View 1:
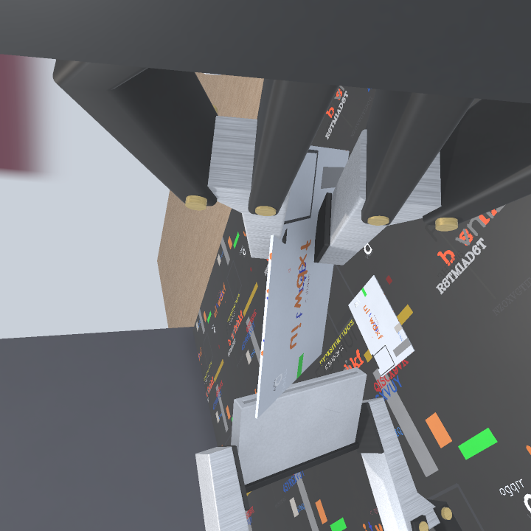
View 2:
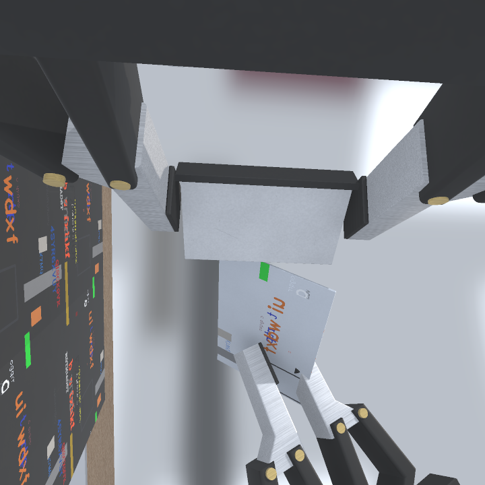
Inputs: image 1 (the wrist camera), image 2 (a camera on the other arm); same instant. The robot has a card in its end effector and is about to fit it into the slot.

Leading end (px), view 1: (293, 381)
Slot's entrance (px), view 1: (305, 385)
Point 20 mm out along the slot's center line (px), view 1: (311, 339)
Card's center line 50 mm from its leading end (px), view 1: (307, 255)
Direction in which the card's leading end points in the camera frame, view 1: [-0.08, 0.95, 0.29]
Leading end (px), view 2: (274, 266)
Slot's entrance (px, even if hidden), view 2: (258, 257)
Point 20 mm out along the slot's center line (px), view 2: (255, 291)
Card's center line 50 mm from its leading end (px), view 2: (263, 341)
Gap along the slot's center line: 3.9 mm
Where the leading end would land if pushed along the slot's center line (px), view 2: (275, 259)
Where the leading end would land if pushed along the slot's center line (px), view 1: (292, 390)
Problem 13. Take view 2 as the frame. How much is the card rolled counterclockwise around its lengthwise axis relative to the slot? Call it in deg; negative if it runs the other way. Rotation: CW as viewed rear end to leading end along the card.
30
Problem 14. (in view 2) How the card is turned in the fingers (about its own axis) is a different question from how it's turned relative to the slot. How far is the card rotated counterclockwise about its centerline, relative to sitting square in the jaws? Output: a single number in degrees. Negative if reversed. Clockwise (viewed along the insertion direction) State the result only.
-30
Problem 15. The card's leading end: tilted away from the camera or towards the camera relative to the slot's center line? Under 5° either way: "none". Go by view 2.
none
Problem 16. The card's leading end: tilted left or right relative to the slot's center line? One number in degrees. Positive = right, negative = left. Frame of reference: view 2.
0
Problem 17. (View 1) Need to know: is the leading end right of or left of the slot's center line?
Left
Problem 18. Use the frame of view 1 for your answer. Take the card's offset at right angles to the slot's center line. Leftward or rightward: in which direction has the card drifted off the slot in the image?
Leftward
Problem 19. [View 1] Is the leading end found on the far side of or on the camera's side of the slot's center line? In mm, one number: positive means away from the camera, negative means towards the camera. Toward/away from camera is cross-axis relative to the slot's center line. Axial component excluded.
-4.7
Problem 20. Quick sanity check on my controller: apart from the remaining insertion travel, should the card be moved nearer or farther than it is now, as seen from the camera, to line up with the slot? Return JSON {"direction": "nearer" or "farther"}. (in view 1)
{"direction": "farther"}
